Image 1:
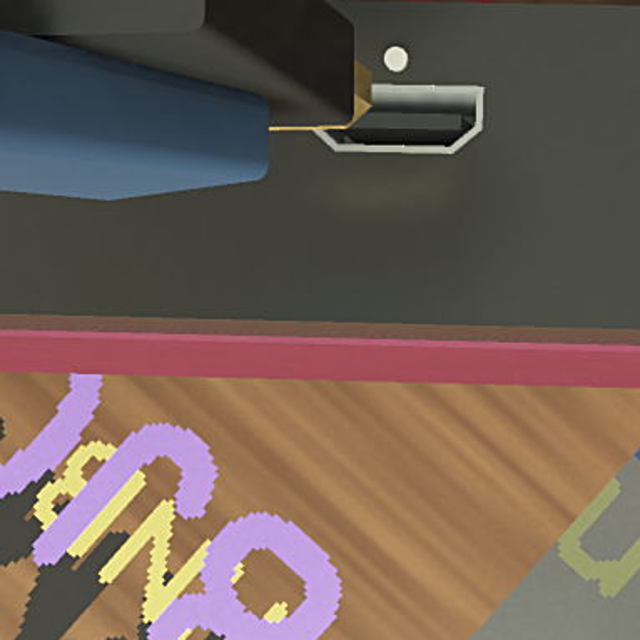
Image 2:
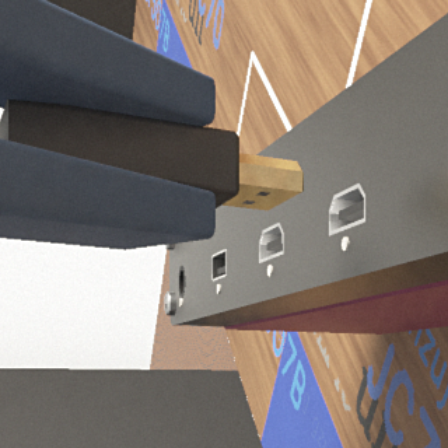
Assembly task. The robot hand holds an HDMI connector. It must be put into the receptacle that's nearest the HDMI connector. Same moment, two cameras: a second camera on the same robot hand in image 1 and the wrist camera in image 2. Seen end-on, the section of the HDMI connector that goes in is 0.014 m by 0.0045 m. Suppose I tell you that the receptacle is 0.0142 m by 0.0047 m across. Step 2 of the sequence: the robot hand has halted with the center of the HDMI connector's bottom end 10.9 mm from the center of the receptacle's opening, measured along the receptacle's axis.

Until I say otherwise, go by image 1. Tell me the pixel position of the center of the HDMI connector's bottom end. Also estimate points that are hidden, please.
(288, 102)

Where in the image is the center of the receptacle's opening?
(395, 118)

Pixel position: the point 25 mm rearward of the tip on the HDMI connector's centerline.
(149, 17)

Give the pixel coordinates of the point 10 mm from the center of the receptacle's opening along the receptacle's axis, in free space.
(361, 89)

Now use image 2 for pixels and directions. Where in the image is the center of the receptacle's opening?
(346, 209)

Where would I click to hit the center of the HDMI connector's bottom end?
(286, 185)

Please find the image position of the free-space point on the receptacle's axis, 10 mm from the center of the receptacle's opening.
(280, 202)

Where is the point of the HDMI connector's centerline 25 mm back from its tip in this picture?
(92, 160)

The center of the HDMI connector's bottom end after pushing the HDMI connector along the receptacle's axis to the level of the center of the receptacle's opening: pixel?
(360, 193)

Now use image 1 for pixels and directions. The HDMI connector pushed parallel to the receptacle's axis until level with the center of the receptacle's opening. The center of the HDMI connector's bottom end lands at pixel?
(330, 133)

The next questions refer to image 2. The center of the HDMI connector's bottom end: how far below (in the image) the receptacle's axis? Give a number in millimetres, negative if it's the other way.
-2

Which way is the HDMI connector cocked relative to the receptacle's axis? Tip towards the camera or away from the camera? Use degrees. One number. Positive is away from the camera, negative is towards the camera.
+2

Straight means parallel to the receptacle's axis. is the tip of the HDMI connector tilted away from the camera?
yes

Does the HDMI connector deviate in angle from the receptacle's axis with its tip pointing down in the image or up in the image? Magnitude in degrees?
down, 1 degree

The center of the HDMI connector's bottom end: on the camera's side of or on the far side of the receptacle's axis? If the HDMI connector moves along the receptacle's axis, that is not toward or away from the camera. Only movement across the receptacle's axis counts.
camera's side

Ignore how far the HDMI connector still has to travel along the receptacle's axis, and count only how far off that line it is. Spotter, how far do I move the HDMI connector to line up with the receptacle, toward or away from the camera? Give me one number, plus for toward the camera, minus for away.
-5 mm
